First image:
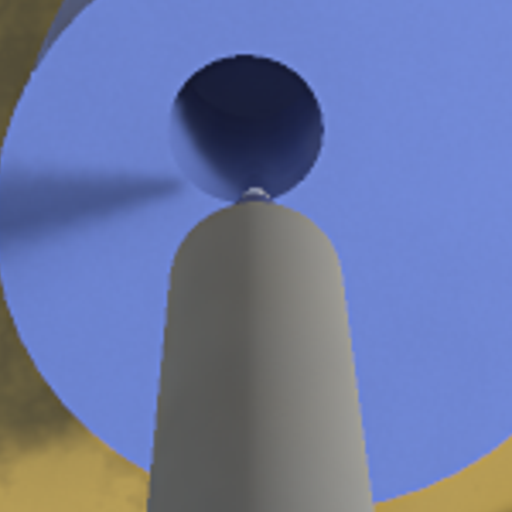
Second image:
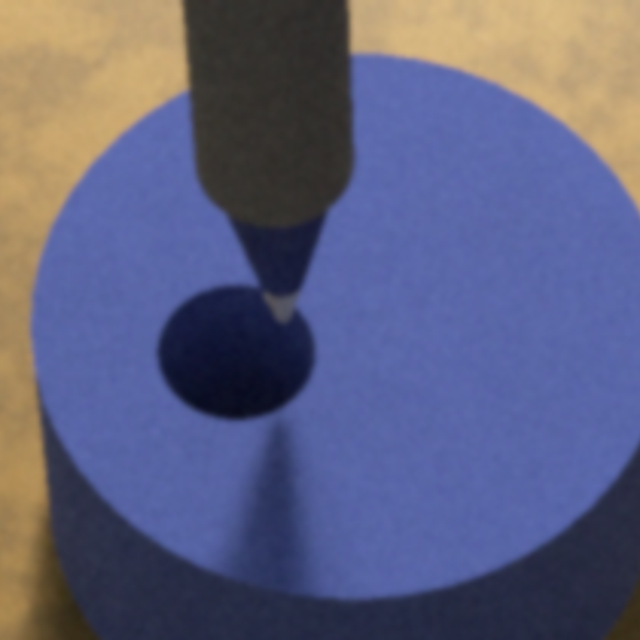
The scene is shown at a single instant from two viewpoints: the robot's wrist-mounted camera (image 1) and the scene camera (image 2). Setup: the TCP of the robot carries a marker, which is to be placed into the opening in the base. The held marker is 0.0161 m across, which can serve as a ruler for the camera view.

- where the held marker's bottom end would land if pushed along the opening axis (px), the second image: (284, 353)
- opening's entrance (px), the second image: (236, 352)
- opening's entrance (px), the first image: (245, 130)
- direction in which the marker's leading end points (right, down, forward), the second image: [-0.02, 0.43, 0.90]
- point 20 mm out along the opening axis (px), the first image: (242, 188)
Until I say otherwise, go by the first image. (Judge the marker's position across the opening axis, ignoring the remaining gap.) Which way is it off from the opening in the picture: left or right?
Right
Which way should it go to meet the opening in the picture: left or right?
Left
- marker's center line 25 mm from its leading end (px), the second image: (275, 178)
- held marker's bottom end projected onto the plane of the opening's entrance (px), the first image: (255, 173)
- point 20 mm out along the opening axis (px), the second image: (232, 248)
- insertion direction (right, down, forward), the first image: [-0.04, -0.24, 0.97]
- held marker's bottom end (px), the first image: (254, 195)
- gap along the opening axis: 7 mm
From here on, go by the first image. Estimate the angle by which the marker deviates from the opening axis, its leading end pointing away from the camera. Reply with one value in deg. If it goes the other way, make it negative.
1
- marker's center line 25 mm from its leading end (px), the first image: (255, 273)
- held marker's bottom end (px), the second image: (283, 315)
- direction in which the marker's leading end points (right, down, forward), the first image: [-0.06, -0.22, 0.97]
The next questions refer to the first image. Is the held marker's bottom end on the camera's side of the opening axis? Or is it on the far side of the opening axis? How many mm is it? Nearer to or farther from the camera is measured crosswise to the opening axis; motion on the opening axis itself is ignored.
5 mm to the far side
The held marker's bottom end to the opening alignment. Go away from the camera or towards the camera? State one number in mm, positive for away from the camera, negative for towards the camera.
-5
